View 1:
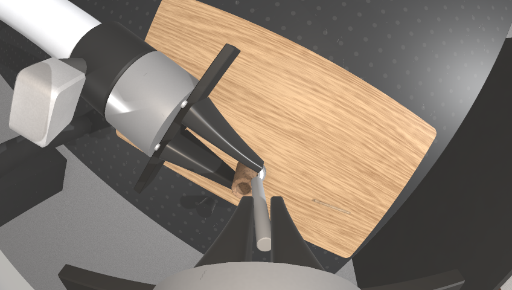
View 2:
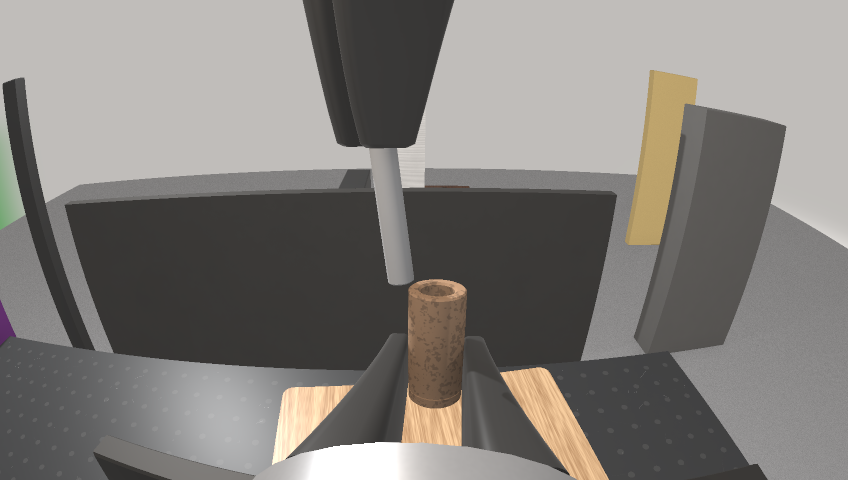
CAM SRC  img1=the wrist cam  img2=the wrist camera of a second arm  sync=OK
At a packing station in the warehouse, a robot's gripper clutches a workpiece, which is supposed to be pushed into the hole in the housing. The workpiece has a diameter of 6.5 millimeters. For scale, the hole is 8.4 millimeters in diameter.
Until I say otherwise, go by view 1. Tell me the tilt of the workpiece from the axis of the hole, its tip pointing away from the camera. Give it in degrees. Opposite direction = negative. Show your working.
Tip at (256, 181)
50 mm back along its center line: (263, 230)
If it were straight, that would be at (252, 240)
The difference has a component of 10.5 px towards the camera
At about 1.86 px/mm, that's 10.5 / 1.86 = 5.6 mm
Its back end leans asin(5.6 / 50) = 6° that way, so its tip points away from the camera
Answer: +6
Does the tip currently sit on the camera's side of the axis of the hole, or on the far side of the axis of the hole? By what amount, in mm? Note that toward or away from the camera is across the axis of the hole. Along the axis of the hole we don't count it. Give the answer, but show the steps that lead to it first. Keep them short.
View 1: tip at (256, 181), hole at (243, 189)
View 2: tip at (401, 281), hole at (437, 288)
Let g be the gap along the axis, d the offset away from view 1's camera, and s the offset to the right in view 1
s ≈ 7.1 mm
In view 1 it looks -5.5 mm out along the axis: 0.51 g + 0.86 d - 0.04 s = -5.5
In view 2 it looks 1.6 mm out along the axis: 0.93 g + 0.18 d + 0.31 s = 1.6
Solving: g = 0.6 mm, d = -6.4 mm
Answer: camera's side, 6.4 mm
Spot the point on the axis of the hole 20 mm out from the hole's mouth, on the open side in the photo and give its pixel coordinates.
(240, 208)
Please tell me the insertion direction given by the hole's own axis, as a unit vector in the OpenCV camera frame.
[0.04, -0.36, 0.93]
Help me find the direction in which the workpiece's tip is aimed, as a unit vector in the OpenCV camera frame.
[-0.05, -0.26, 0.96]
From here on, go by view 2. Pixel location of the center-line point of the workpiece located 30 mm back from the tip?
(384, 160)
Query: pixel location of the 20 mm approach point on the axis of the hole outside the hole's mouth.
(439, 207)
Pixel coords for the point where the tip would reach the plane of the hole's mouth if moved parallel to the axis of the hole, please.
(401, 283)
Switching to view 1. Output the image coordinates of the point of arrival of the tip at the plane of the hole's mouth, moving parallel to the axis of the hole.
(256, 181)
